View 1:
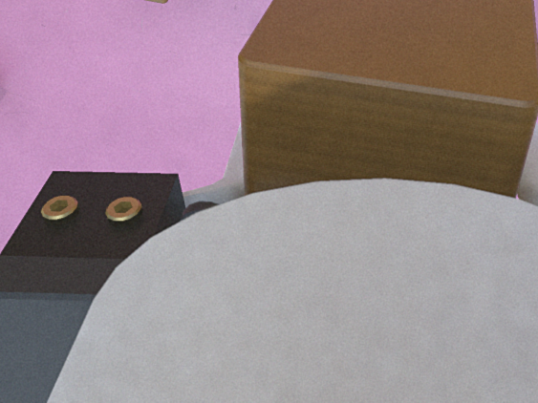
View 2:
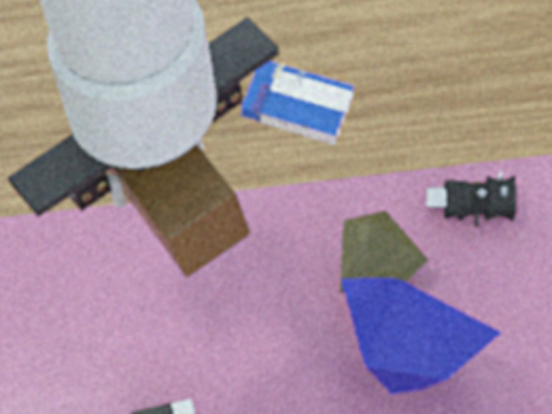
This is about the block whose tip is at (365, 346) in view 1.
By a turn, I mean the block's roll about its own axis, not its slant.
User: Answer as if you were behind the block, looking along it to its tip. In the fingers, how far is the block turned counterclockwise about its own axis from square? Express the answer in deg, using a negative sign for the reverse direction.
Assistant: -7
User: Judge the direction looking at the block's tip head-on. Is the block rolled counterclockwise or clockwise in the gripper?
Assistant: Counterclockwise
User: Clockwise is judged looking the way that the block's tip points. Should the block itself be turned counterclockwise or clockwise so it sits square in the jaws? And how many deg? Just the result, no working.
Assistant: 7 degrees counterclockwise
